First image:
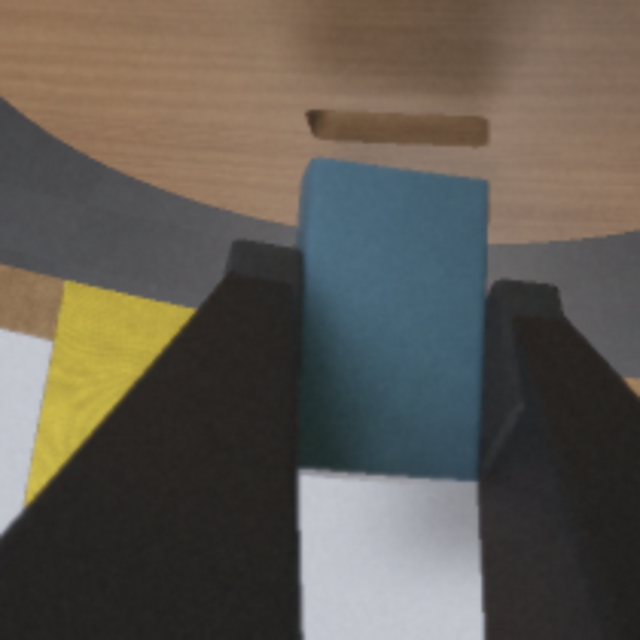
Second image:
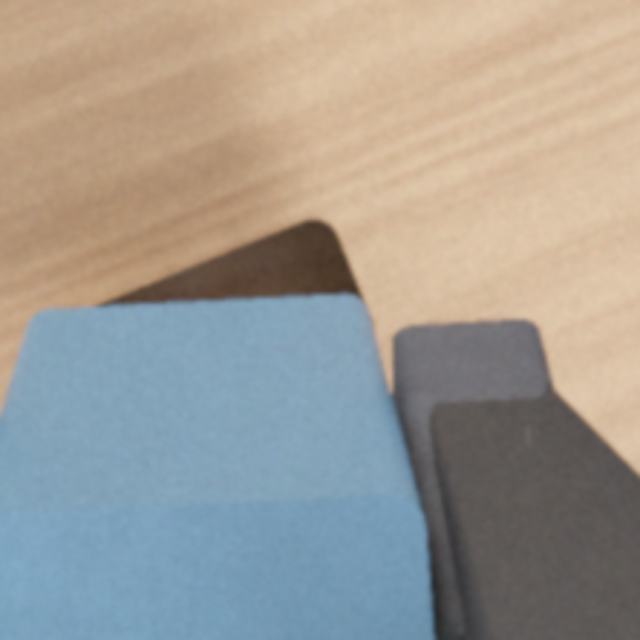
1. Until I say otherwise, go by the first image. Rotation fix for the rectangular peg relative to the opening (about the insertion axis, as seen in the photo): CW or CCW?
CCW

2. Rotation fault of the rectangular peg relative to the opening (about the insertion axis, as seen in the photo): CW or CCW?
CW

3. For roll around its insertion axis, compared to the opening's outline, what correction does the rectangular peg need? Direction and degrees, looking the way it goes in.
Counterclockwise 19°

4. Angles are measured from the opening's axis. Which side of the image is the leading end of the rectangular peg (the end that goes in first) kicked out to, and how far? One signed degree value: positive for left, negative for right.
2°

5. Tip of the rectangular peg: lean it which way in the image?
Right
